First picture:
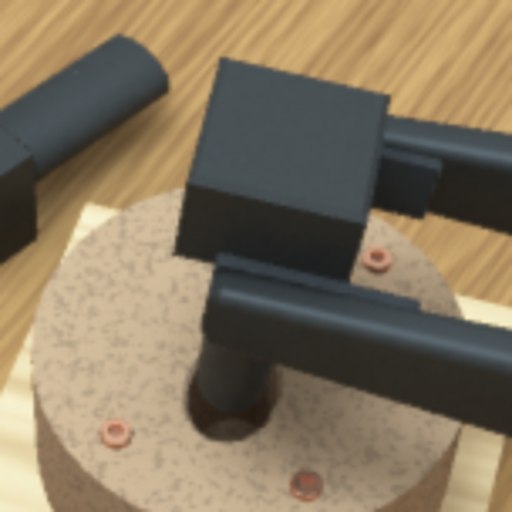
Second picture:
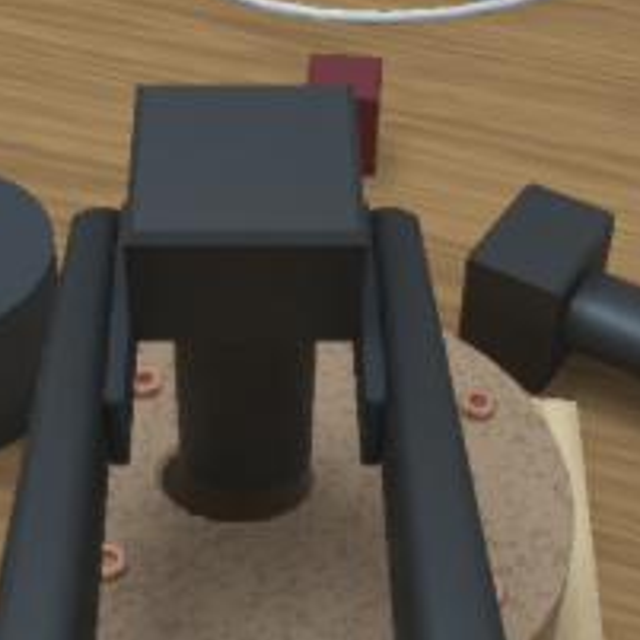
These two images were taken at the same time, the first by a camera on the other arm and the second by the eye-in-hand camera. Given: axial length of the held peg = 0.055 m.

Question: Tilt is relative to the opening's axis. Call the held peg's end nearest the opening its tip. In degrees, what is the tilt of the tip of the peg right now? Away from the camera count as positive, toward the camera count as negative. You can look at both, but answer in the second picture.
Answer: +6°

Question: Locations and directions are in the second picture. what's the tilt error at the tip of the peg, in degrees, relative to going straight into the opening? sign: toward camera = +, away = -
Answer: -6°

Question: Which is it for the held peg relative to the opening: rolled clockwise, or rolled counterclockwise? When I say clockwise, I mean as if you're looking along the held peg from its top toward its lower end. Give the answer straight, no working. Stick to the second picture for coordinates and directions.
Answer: counterclockwise

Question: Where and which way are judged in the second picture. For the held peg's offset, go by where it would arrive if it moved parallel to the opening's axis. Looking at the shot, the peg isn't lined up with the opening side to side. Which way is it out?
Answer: Right
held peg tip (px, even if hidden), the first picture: [233, 369]
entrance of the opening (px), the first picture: [233, 388]
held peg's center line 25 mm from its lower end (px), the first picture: [257, 272]
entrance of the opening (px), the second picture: [234, 475]
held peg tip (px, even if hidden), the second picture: [245, 458]
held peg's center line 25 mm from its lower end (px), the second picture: [245, 337]
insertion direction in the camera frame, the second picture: [0.01, 0.79, 0.62]
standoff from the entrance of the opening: 0.3 cm
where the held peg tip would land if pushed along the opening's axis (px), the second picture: [245, 473]
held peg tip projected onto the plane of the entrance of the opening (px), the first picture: [232, 381]
